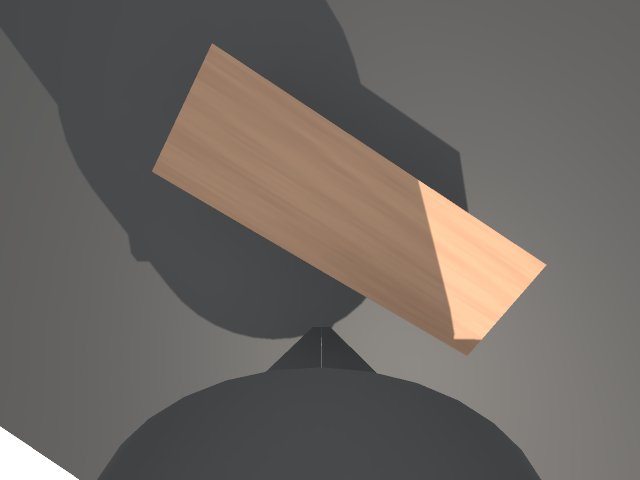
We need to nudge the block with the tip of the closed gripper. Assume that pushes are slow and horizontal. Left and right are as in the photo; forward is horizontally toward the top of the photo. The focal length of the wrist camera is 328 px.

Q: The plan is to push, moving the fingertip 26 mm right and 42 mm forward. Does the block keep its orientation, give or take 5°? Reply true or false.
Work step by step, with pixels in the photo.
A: The push goes from (321, 338) to (395, 231).
In the photo, it goes mostly up.
The center of mass is at (349, 204). Projected to the push's height, it's at (345, 195).
The push's line passes right of the center of mass.
Pushing up, right of the center of mass, turns it counterclockwise.
Answer: false
